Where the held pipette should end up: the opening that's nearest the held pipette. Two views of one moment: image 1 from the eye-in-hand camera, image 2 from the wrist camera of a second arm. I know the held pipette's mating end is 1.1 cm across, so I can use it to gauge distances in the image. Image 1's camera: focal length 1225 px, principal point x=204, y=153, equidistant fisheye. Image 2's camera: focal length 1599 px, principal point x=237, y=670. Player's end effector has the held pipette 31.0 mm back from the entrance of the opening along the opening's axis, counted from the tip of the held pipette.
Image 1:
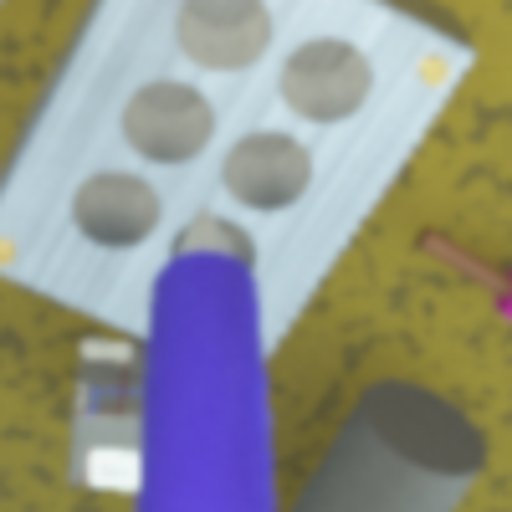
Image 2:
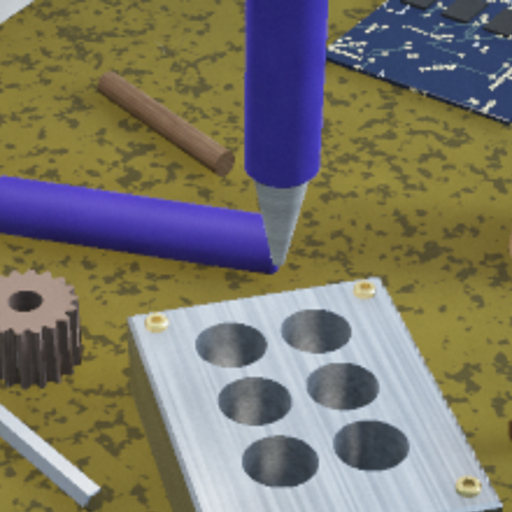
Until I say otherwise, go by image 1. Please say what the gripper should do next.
Move the held pipette 6.1 mm left. Then guide it straight in.
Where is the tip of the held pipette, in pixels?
x=204, y=213
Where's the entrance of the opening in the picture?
x=168, y=122
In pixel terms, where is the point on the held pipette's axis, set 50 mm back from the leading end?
x=204, y=441
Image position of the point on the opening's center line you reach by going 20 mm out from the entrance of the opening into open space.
x=164, y=179
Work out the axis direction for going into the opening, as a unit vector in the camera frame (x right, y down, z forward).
[0.00, -0.45, 0.89]
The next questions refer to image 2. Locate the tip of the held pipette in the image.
x=278, y=262
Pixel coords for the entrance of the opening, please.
x=254, y=401
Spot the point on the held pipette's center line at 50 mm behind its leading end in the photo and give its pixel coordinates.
x=286, y=16
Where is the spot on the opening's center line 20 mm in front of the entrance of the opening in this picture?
x=256, y=322
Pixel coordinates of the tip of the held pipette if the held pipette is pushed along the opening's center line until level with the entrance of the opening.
x=274, y=387
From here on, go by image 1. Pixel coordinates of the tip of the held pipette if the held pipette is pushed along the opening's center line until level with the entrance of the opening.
x=204, y=120
